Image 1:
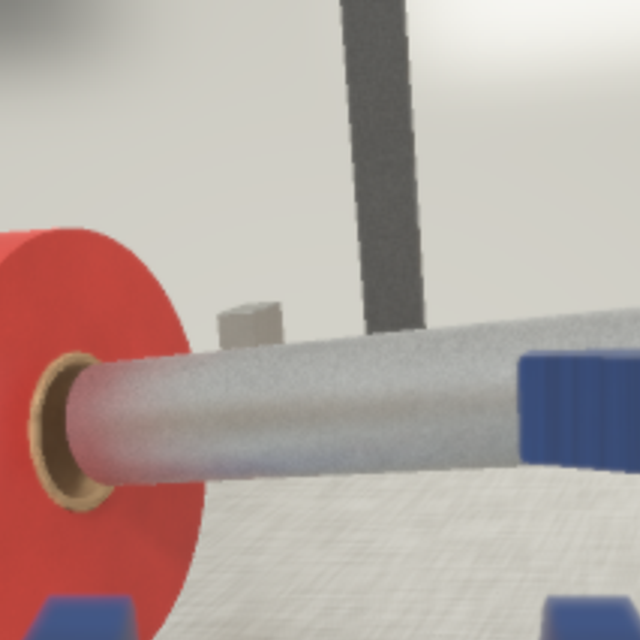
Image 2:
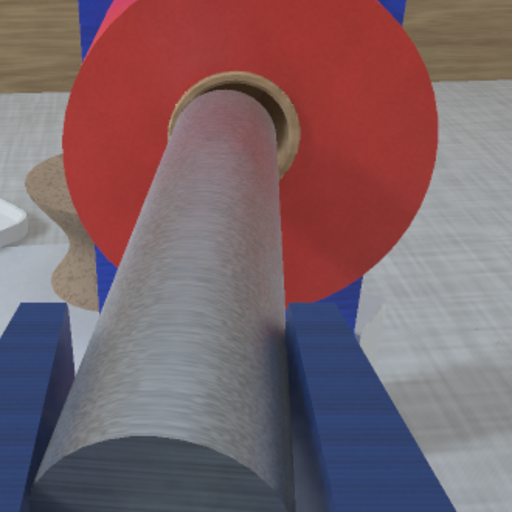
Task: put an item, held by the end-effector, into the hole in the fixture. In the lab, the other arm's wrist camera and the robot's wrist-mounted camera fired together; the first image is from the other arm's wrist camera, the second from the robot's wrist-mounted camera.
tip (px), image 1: (106, 424)
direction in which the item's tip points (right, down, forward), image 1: [-0.87, 0.00, 0.50]
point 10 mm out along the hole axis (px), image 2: (235, 156)
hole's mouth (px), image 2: (233, 139)
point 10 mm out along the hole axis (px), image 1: (129, 433)
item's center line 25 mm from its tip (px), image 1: (221, 416)

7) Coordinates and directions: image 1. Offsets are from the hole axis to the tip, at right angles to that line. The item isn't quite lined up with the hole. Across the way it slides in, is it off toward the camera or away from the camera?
toward
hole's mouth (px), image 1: (83, 432)
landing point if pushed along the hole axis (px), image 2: (223, 130)
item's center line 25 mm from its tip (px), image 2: (217, 181)

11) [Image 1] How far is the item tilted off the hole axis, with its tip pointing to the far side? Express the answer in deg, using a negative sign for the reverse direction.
5

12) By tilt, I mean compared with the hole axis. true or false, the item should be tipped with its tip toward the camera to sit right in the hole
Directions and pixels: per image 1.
true
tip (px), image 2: (224, 142)
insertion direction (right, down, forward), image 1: [-0.91, -0.05, 0.41]
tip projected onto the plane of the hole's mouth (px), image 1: (74, 424)

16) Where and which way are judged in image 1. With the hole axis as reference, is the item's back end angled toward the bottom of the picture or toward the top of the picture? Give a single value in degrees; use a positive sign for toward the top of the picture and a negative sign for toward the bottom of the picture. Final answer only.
4

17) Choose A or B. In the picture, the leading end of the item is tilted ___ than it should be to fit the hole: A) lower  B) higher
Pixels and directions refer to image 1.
A

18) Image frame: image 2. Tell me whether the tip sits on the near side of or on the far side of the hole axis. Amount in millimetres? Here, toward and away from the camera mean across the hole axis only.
2 mm to the near side

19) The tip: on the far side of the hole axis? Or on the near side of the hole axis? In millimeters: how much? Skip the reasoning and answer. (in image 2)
2 mm to the near side
